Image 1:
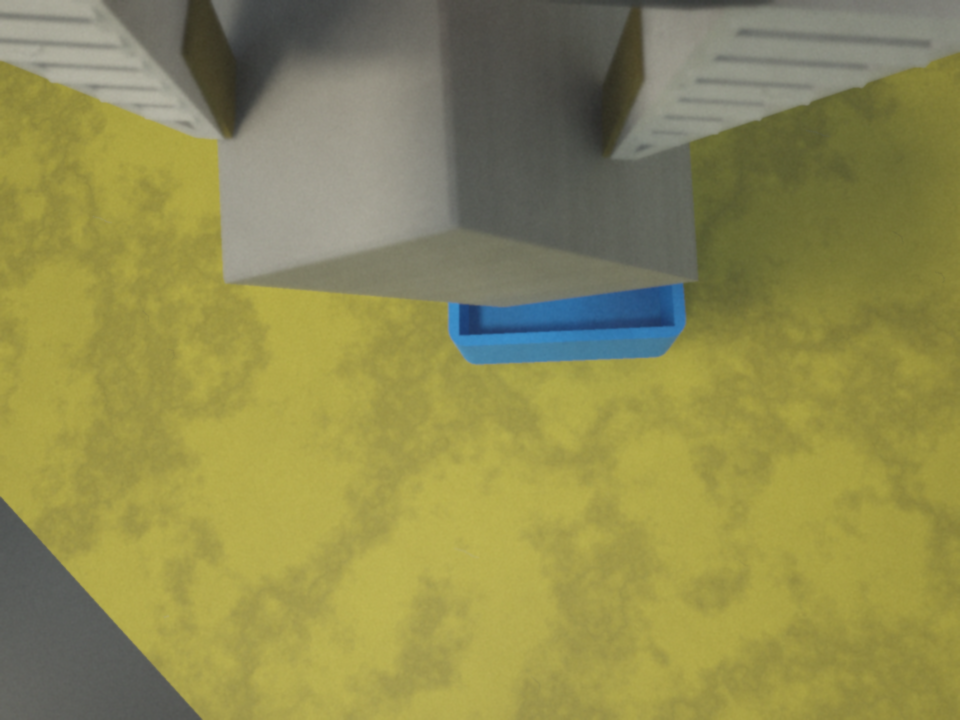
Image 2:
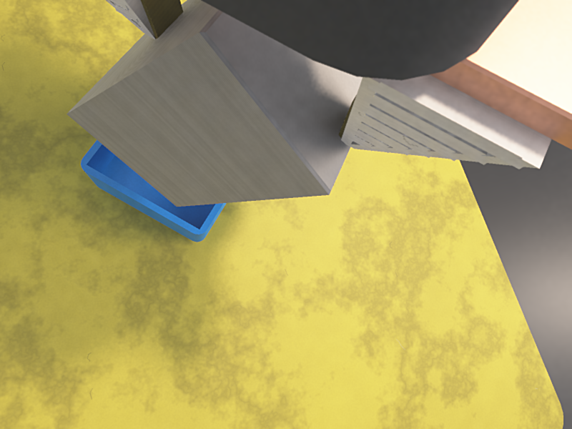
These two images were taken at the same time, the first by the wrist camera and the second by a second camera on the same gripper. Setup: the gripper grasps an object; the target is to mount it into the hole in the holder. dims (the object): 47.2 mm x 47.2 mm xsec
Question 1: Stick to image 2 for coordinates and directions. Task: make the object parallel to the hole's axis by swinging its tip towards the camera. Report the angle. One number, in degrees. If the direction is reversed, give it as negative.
14
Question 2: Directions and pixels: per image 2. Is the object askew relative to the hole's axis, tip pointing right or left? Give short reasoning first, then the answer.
Tip at (163,118)
50 mm back along its center line: (251,84)
If it were straight, that would be at (150,32)
The difference has a component of 97.1 px right
At about 3.78 px/mm, that's 97.1 / 3.78 = 25.7 mm
Its top leans asin(25.7 / 50) = 31° that way, so its tip points left
=> left
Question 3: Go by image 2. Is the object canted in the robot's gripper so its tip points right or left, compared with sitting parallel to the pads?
left
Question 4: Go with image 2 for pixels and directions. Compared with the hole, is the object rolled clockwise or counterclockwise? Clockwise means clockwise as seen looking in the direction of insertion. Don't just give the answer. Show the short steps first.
Across its tip, its midline runs from (113,69) to (205,160)
Matched to the hole, that would run from (112,70) to (205,158)
So it's rolled about 2° clockwise
=> clockwise
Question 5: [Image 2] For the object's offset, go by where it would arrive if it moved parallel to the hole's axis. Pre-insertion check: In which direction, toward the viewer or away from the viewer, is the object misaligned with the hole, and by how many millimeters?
Away from the viewer, 3.2 mm
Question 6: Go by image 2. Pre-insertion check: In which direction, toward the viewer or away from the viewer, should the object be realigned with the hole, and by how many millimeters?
Toward the viewer, 3.2 mm
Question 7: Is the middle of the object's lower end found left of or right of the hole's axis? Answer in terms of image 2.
left
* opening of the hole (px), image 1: (560,230)
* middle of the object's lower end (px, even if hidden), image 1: (586,187)
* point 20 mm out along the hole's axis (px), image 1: (560,195)
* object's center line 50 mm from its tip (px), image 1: (432,129)
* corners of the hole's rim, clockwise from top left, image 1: (456,142), (659,127), (674,326), (459,335)
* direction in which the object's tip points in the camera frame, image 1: [0.62, -0.01, 0.79]
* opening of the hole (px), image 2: (178,147)
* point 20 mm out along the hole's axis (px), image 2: (177,129)
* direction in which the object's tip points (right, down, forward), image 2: [-0.73, 0.03, 0.68]
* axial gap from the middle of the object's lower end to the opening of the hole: 22.7 mm
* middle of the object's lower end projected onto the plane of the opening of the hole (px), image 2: (166,141)
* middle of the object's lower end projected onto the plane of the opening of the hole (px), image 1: (583,227)
